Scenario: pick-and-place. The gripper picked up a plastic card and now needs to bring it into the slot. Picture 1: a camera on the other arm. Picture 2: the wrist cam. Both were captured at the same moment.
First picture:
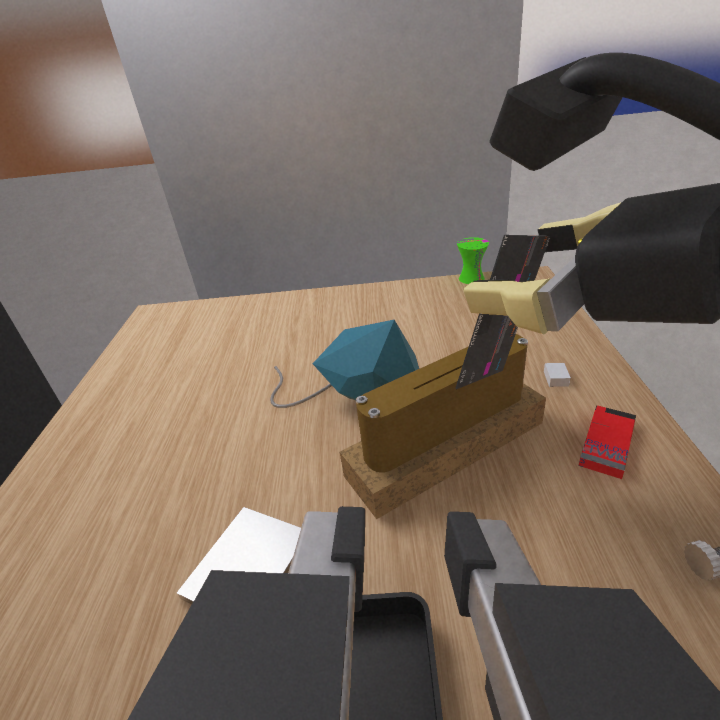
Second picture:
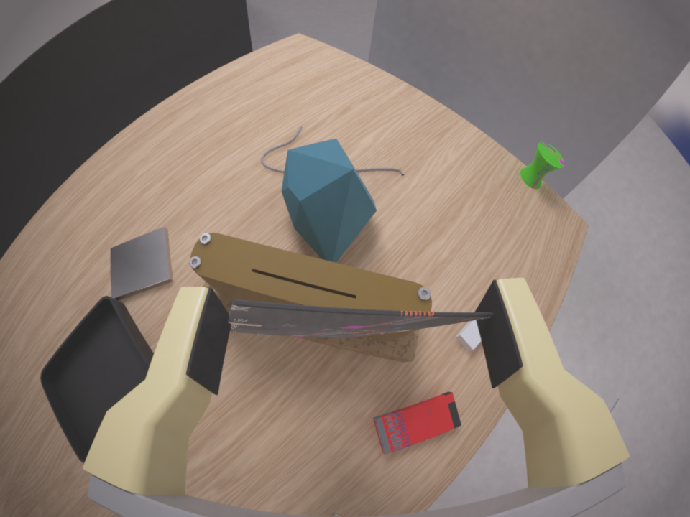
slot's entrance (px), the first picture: (448, 372)
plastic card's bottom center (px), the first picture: (480, 379)
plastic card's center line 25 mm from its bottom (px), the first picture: (493, 341)
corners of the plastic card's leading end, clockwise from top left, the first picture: (456, 388), (500, 370), (501, 371), (457, 389)
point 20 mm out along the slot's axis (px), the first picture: (448, 346)
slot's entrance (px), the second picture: (302, 283)
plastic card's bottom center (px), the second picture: (287, 334)
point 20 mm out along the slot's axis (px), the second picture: (299, 269)
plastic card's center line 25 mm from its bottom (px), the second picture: (302, 332)
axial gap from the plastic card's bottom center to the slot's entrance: 10.4 mm
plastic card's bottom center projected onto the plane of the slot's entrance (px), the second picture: (290, 337)
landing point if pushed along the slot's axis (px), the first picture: (479, 393)
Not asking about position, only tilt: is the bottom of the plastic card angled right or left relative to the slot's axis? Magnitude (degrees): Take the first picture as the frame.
14.7 deg left
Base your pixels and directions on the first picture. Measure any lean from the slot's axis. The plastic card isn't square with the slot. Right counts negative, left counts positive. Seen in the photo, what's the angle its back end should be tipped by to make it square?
14.7°
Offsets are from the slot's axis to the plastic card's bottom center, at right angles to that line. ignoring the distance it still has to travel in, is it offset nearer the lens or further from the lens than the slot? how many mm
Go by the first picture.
nearer the lens, 19.6 mm
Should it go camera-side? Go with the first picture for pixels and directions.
No.
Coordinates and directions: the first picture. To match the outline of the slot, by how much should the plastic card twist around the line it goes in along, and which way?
Clockwise, 14.6°.
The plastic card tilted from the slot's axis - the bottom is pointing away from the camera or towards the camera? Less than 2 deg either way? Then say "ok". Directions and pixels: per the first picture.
towards
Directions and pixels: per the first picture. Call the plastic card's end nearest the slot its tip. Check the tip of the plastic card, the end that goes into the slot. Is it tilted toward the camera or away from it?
Toward the camera
